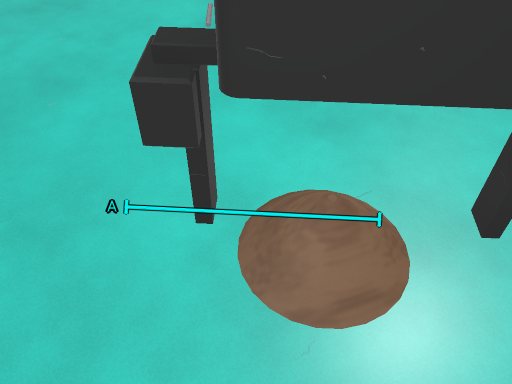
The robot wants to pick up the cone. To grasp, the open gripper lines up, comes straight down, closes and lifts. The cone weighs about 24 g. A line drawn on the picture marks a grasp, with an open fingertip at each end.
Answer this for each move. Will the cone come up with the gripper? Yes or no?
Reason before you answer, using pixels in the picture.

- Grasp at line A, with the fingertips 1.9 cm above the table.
Open fingertips: [126, 206] and [379, 219]
Way in: clear.
The fingers overlap it by 1.1 cm from their tips.
They meet a corner or a slope.
That's too steep for friction to hold.
Answer: No
